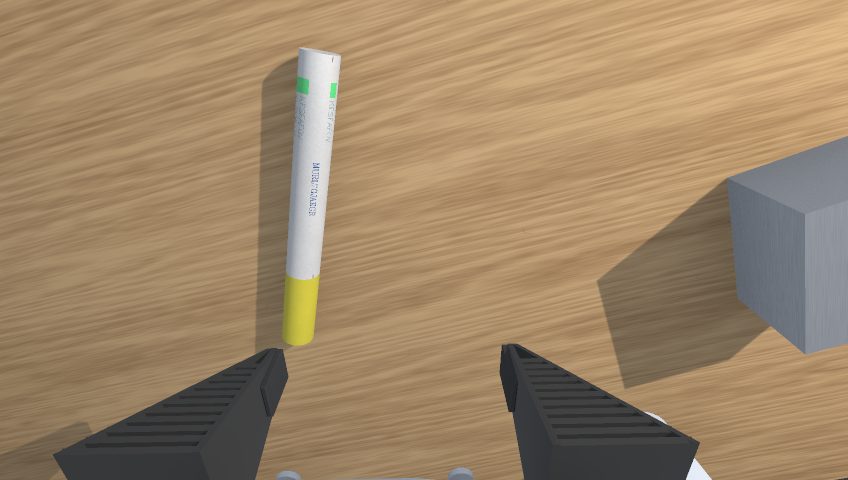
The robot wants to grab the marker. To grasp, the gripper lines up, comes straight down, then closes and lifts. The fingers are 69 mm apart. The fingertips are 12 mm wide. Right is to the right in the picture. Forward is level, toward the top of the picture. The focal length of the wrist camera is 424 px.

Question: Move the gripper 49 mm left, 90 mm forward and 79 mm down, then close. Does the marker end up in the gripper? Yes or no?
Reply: Yes
